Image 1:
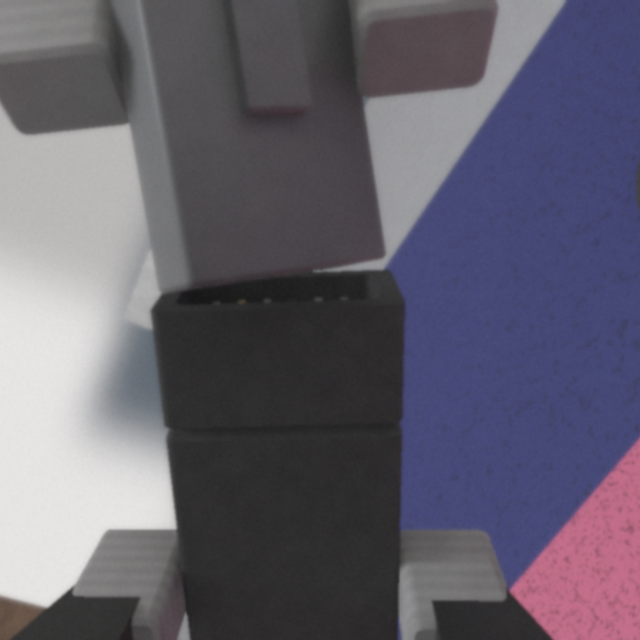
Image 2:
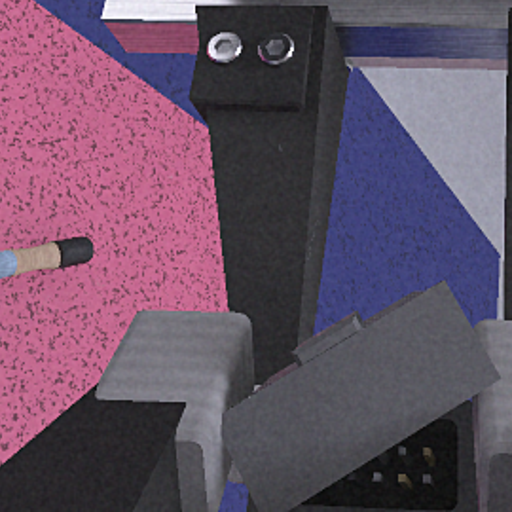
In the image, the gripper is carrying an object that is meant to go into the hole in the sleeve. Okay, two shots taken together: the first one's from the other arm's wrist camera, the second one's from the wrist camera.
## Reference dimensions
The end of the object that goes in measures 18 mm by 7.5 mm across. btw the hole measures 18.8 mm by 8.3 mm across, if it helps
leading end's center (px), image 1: (275, 275)
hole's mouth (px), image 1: (279, 289)
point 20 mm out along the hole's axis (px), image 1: (268, 62)
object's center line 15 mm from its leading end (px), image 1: (245, 90)
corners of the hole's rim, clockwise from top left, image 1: (188, 280), (373, 274), (382, 298), (173, 305)
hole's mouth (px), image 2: (363, 460)
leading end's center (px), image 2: (361, 367)
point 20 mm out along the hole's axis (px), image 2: (332, 429)
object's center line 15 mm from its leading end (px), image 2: (359, 382)
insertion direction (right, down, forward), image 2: [0.12, 0.51, 0.85]
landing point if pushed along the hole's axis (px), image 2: (365, 374)
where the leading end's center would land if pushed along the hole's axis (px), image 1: (277, 316)
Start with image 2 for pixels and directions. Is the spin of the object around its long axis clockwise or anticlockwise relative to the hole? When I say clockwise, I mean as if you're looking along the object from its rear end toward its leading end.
anticlockwise
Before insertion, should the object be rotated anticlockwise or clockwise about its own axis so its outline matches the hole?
clockwise
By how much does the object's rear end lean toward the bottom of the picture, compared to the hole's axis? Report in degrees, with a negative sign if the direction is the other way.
17
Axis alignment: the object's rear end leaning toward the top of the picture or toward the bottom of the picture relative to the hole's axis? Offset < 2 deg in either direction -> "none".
down
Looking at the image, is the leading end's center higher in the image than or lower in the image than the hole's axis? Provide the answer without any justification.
higher
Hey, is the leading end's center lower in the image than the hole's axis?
no
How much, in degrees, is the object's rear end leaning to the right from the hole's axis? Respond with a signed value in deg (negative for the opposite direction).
6
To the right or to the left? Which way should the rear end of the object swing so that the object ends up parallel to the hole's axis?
left
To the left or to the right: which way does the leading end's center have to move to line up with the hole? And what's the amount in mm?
0.2 mm left
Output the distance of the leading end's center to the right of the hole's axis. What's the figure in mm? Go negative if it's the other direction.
0.2
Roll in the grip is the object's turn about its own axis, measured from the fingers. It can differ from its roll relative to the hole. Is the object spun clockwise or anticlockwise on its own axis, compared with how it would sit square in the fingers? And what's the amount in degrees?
31 deg anticlockwise
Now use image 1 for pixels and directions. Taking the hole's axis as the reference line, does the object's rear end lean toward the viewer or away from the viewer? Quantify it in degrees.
17 deg away
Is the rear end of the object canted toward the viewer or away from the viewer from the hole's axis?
away
